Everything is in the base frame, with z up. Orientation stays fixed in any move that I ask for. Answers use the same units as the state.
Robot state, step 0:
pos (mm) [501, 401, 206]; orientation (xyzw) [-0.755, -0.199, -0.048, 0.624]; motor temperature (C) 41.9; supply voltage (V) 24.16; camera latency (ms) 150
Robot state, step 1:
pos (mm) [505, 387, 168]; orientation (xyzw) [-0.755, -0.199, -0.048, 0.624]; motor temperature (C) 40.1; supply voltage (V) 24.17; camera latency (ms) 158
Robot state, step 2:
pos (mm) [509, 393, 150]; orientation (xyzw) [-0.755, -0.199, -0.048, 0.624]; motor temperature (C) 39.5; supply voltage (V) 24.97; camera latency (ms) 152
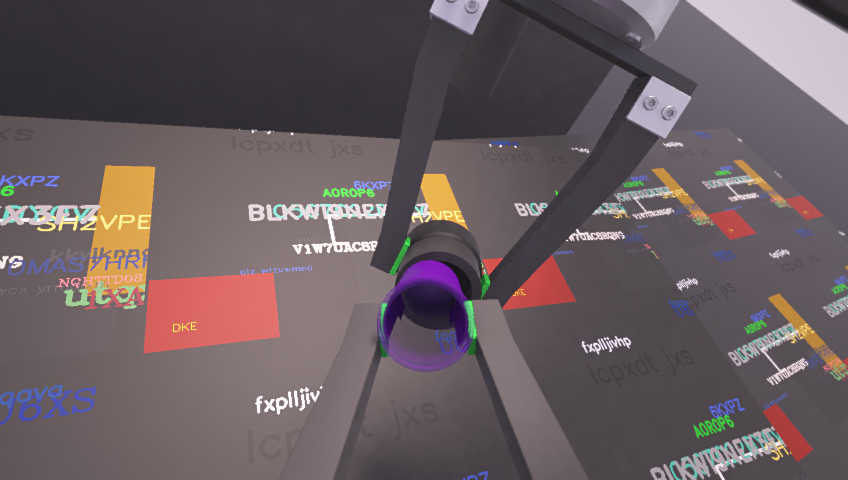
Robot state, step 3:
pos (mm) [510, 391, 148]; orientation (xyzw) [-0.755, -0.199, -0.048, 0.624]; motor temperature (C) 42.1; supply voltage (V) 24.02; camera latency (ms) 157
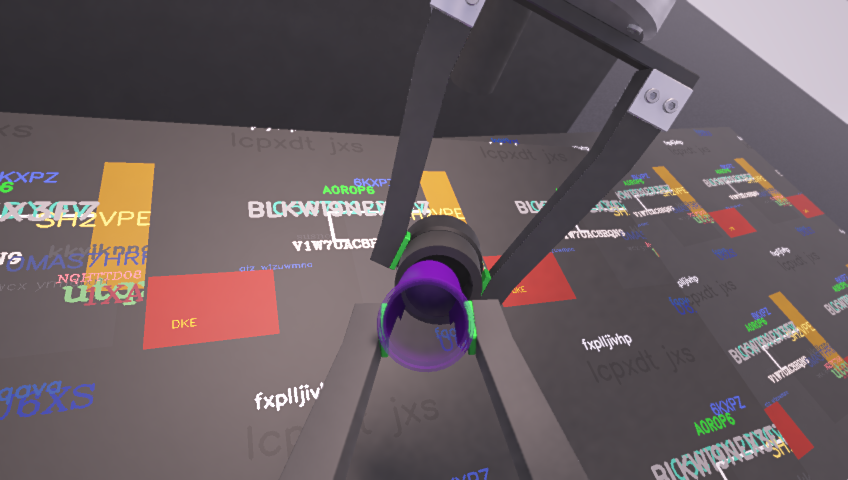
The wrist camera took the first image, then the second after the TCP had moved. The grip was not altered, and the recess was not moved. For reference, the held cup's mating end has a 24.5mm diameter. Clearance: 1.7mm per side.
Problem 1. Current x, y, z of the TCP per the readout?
[510, 391, 148]

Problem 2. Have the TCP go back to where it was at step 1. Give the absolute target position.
[505, 387, 168]

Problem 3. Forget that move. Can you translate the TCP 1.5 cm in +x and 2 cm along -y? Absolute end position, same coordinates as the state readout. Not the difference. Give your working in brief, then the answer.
Now at [510, 391, 148]
Move by [15, -20, 0]
x: 510 + 15 = 525
y: 391 - 20 = 371
z: 148 + 0 = 148
Final answer: [525, 371, 148]
